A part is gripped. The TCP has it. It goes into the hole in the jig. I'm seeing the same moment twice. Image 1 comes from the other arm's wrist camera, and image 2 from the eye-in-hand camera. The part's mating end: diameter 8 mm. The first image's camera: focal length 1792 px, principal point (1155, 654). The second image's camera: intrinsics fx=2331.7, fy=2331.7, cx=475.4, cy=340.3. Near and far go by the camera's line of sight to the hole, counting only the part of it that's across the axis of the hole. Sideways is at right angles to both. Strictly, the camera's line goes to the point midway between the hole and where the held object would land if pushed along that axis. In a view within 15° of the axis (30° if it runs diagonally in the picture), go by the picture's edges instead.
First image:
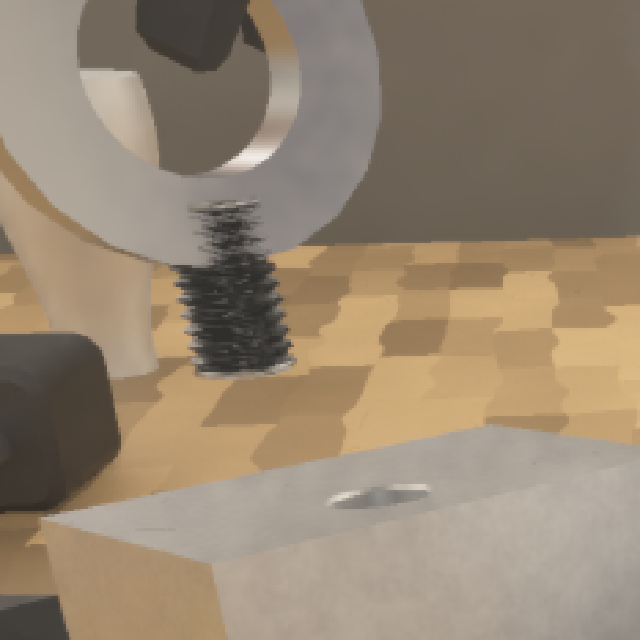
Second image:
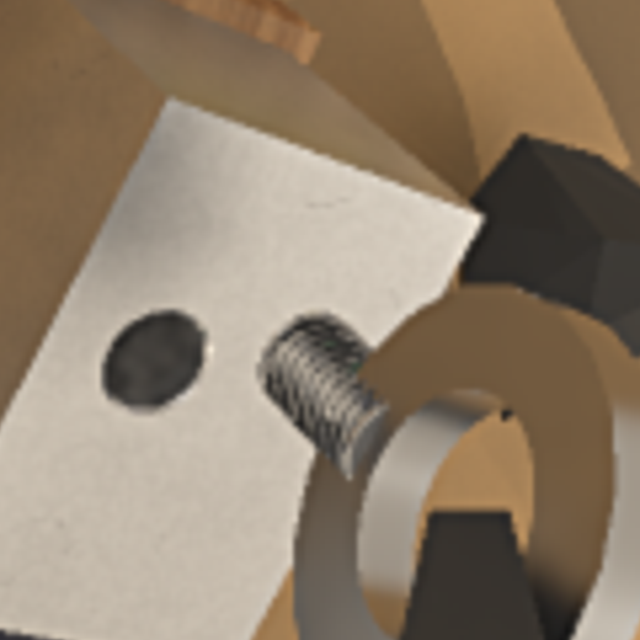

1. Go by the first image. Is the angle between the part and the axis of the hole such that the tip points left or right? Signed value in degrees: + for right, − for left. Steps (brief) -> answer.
Tip at (246, 370)
20 mm back along its center line: (191, 119)
If it were straight, that would be at (193, 119)
The difference has a component of 2.0 px left
At about 14.17 px/mm, that's 2.0 / 14.17 = 0.1 mm
Its tail end leans asin(0.1 / 20) = 0° that way
So: 0
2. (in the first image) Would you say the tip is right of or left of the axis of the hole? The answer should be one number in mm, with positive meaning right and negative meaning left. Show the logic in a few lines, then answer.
Tip at (246, 370), hole at (380, 496)
Gap along the axis ≈ 12.1 mm
Pushed straight in, it lands at (276, 512)
Its miss has a component of 106.0 px left
Scale that way ≈ 12.74 px/mm
Offset = 106.0 / 12.74 = 8.3 mm
So: -8.3
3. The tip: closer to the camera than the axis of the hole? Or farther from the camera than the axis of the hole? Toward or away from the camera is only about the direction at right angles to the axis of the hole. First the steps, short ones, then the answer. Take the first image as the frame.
The first image: tip at (246, 370), hole at (380, 496)
The second image: tip at (307, 359), hole at (157, 363)
Let g be the gap along the axis, d the offset away from the first image's camera, and s the offset to the right in the first image
s ≈ -8.3 mm
In the first image it looks 11.6 mm out along the axis: 0.98 g + 0.2 d = 11.6
In the second image it looks 6.6 mm out along the axis: 0.62 g + 0.79 d + 0.02 s = 6.6
Solving: g = 12.0 mm, d = -0.9 mm
So: Closer
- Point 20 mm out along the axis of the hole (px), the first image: (336, 263)
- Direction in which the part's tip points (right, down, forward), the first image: [0.04, 0.93, 0.36]
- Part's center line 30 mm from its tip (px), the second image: (518, 574)
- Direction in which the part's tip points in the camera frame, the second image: [-0.49, -0.44, 0.76]
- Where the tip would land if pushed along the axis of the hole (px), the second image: (235, 283)
